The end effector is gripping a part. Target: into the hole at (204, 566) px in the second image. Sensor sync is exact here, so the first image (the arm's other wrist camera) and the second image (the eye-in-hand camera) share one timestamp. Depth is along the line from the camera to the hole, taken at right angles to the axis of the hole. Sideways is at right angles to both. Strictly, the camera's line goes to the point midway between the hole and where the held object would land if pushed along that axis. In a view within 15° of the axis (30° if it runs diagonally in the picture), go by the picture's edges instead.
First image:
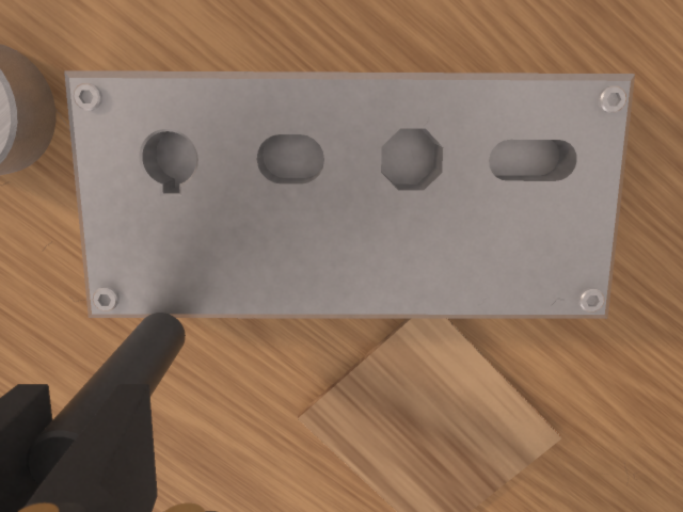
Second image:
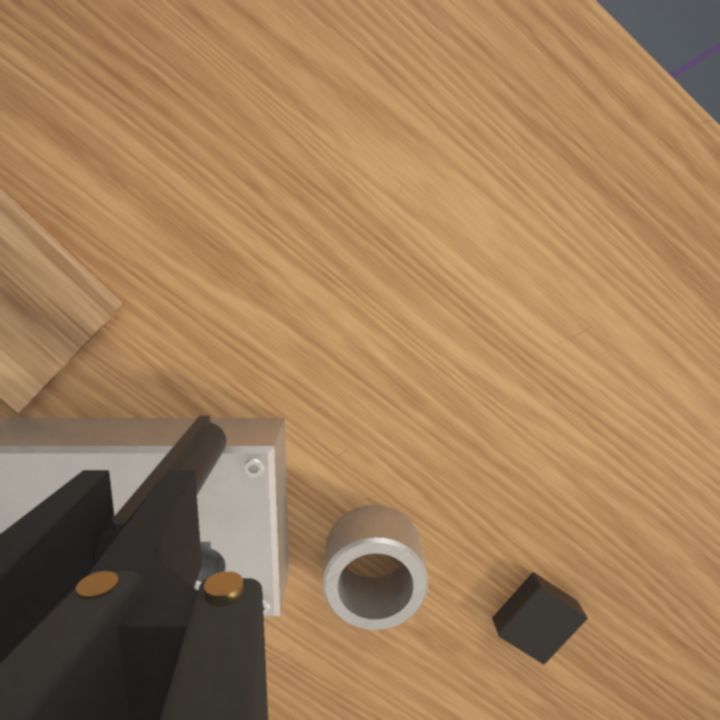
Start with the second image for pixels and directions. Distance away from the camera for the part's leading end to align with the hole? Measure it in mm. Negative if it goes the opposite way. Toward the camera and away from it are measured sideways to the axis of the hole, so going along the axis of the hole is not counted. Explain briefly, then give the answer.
The second image: tip at (207, 439), hole at (204, 566)
The first image: tip at (162, 334), hole at (168, 158)
Let g be the gap along the axis, d the offset away from the second image's camera, and s the offset to the right in the second image
s ≈ -16.7 mm
In the second image it looks -30.1 mm out along the axis: 0.61 g + 0.79 d + 0.06 s = -30.1
In the first image it looks 15.7 mm out along the axis: 0.27 g - 0.7 d + 0.66 s = 15.7
Solving: g = 1.2 mm, d = -37.7 mm
Answer: +37.7
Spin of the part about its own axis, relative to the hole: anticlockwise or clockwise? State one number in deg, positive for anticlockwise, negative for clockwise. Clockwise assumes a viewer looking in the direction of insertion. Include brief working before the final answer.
Across its tip, its midline runs from (189, 439) to (224, 439)
Matched to the hole, that would run from (189, 439) to (224, 439)
So it's rolled about 0°
Answer: 0
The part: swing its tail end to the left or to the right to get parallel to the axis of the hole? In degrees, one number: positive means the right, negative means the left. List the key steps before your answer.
Tip at (207, 439)
10 mm back along its center line: (196, 454)
If it were straight, that would be at (196, 454)
The difference has a component of 0.0 px to the right
At about 3.9 px/mm, that's 0.0 / 3.9 = 0.0 mm
Its tail end leans asin(0.0 / 10) = 0° that way
Answer: 0
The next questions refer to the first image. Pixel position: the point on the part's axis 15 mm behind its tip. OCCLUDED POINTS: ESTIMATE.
(143, 359)
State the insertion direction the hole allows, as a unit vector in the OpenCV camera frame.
[-0.01, -0.24, 0.97]
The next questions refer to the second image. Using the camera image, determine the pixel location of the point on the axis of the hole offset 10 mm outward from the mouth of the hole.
(194, 588)
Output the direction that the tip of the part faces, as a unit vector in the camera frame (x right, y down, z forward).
[-0.01, -0.24, 0.97]
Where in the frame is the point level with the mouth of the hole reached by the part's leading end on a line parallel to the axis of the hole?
(208, 438)
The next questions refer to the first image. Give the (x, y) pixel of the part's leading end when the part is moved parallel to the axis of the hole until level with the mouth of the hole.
(163, 332)
